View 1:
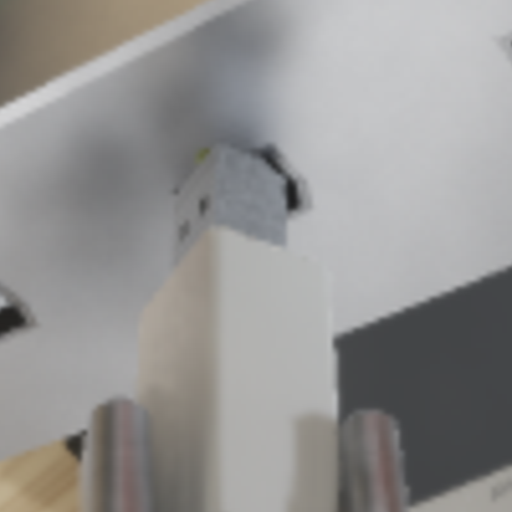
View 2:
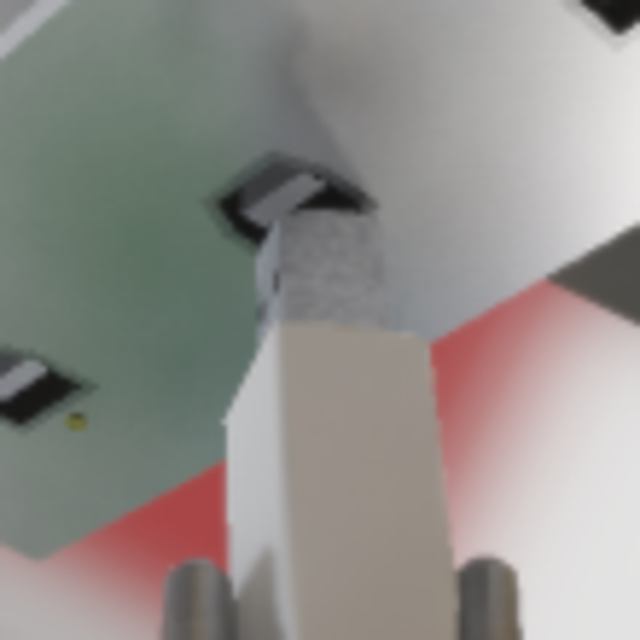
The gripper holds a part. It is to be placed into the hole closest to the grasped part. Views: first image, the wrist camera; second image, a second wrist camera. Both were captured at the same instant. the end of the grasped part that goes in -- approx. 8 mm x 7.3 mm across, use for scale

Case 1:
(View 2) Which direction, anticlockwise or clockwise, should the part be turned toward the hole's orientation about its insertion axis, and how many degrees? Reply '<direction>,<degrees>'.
clockwise,29
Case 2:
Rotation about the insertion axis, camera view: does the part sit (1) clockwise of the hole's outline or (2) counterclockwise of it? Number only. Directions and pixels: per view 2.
2
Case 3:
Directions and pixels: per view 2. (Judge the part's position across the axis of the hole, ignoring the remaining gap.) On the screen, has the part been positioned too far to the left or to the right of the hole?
It has been positioned too far to the right.
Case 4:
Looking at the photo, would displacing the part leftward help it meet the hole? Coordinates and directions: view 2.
Yes
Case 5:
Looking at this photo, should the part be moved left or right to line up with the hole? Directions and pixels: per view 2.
It should be moved left.
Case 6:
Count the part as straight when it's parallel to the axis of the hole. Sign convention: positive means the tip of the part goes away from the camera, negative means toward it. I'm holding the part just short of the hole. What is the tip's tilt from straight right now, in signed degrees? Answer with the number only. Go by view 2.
-3
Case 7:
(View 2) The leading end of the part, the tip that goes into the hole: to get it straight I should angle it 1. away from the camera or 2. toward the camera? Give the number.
1
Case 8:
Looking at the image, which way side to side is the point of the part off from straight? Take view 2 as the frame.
Left
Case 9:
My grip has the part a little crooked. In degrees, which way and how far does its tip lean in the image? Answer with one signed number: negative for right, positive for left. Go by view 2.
2°
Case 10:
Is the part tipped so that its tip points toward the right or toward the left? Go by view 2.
Its tip points toward the left.
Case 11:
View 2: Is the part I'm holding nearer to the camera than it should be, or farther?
It's farther than it should be.
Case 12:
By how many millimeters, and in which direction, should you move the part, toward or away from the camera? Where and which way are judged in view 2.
3 mm toward the camera
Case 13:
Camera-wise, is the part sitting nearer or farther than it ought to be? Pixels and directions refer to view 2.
farther
